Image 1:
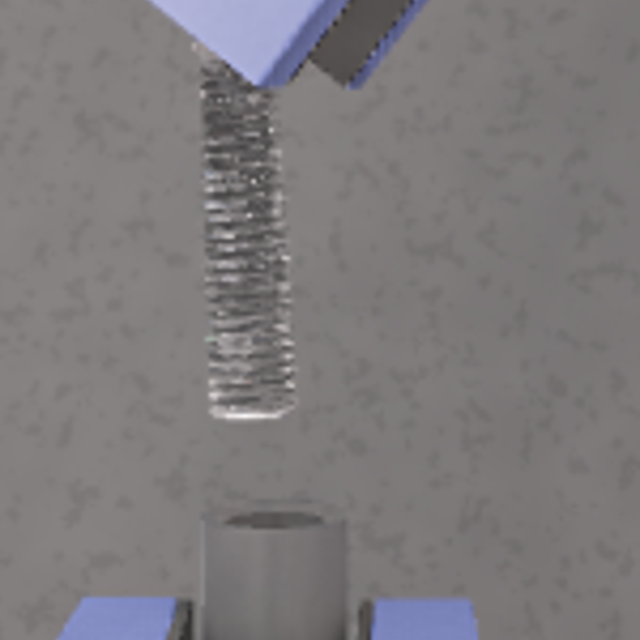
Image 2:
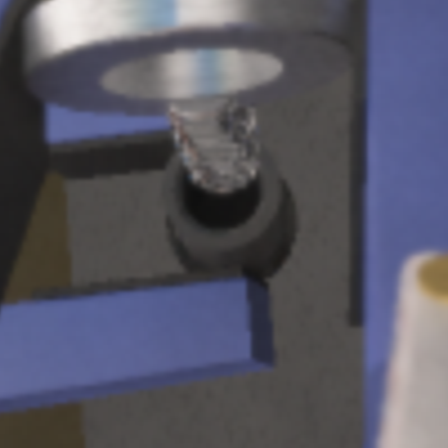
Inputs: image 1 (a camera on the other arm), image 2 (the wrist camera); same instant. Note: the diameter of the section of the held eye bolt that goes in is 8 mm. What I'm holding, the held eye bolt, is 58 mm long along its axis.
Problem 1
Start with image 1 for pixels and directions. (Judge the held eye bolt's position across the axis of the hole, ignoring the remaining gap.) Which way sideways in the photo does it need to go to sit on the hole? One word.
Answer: right
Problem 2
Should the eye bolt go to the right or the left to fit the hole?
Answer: It should go to the right.
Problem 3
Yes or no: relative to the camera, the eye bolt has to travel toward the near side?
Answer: Yes
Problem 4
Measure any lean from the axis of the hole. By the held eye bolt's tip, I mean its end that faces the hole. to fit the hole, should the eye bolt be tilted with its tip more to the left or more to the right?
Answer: left
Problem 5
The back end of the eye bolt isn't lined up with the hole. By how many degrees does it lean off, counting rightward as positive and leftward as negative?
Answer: -2.3°
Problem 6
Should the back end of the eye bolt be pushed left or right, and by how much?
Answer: Right, 2.3°
